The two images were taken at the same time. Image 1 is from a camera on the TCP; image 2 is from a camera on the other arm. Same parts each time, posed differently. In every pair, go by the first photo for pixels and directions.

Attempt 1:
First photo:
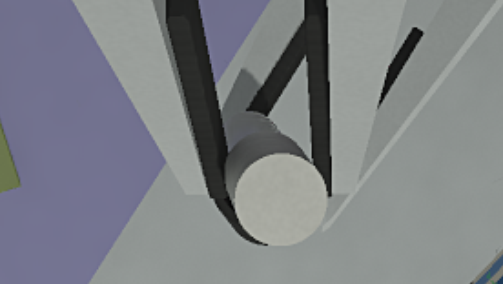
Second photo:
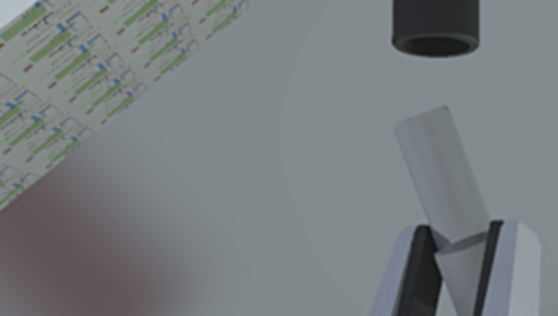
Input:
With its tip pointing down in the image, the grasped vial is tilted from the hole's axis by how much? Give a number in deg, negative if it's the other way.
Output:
-22
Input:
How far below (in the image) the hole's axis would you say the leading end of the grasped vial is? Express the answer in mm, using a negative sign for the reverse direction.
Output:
-4
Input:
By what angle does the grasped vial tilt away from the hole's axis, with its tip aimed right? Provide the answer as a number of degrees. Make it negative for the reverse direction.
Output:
-10

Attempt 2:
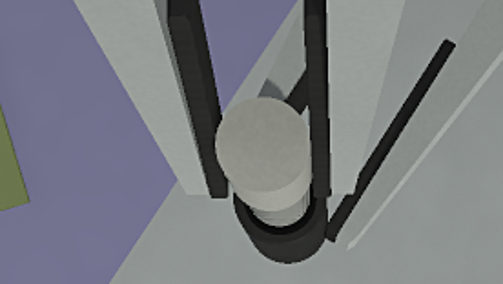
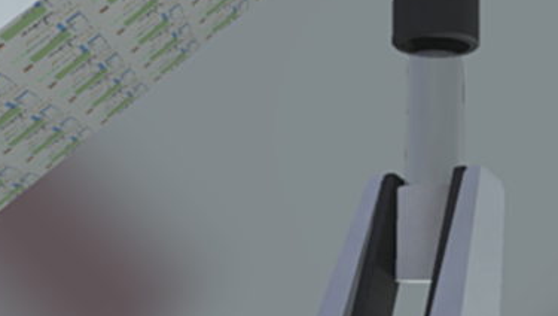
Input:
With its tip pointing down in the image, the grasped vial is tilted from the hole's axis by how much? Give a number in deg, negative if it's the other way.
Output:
0
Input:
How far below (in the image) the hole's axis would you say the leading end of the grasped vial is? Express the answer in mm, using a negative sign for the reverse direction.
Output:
0
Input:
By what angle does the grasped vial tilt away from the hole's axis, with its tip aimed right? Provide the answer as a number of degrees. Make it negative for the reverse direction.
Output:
0

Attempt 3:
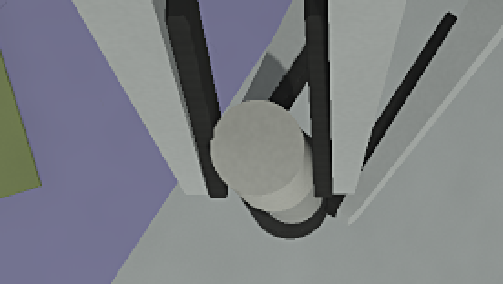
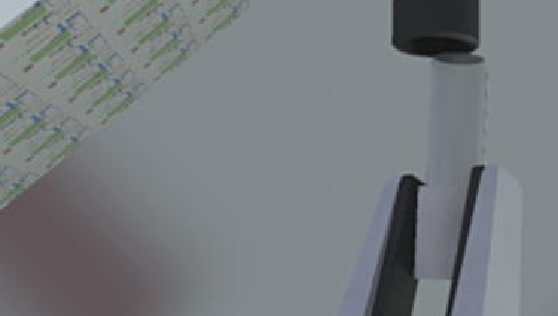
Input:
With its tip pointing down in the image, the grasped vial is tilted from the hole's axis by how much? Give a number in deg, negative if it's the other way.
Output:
-1
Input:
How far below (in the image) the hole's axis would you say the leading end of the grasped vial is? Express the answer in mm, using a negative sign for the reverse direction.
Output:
4
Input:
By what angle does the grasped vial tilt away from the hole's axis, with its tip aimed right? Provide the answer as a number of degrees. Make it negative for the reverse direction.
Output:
3

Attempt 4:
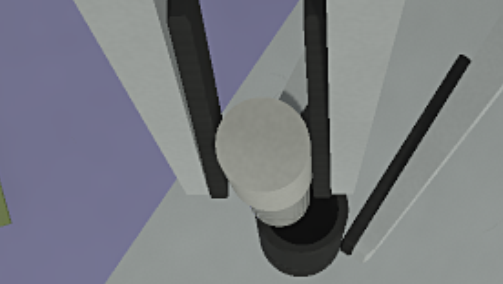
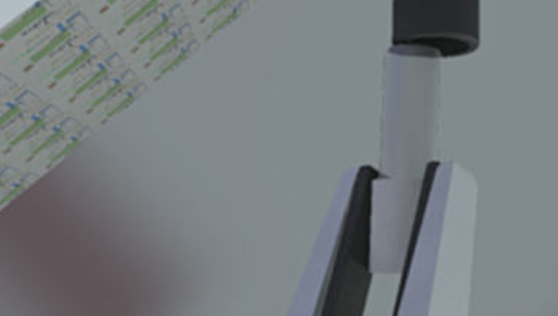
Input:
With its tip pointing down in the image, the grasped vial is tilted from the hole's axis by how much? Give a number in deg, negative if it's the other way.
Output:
-2
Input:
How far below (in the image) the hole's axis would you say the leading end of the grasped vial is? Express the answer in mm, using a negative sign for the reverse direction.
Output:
-2
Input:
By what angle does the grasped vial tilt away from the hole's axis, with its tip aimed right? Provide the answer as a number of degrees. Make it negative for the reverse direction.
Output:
2
